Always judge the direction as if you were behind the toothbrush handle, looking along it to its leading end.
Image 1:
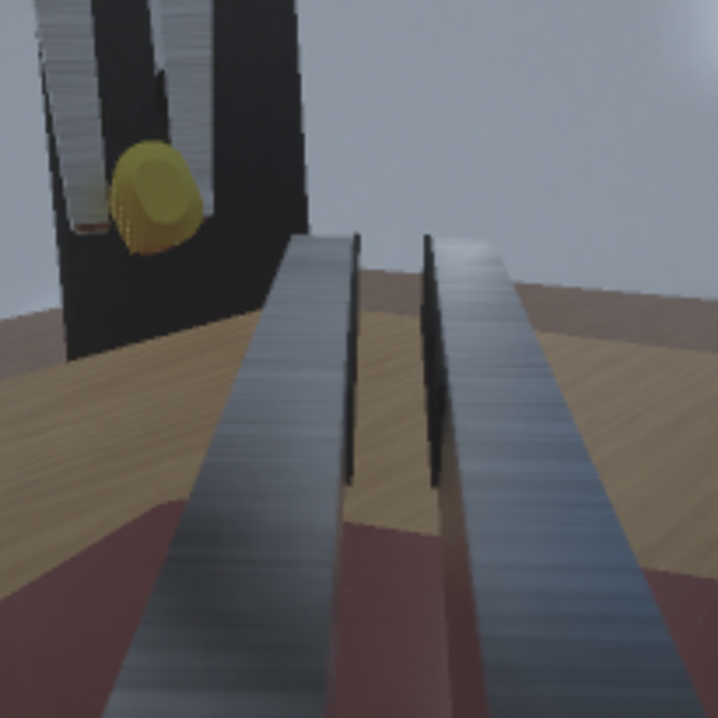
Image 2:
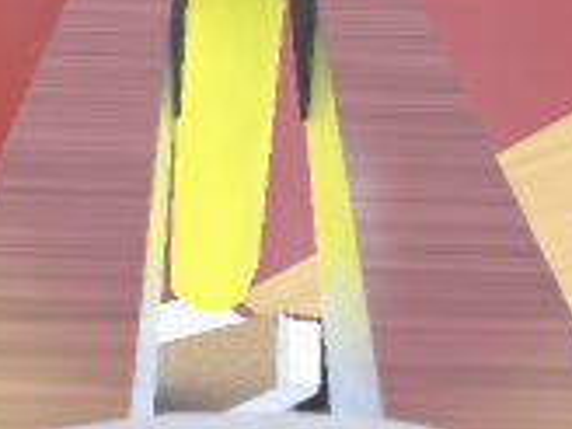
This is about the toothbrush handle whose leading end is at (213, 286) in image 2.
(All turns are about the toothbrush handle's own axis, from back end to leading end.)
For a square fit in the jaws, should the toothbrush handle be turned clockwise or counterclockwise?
counterclockwise

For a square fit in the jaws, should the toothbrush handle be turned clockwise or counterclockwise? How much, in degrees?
counterclockwise, 19°
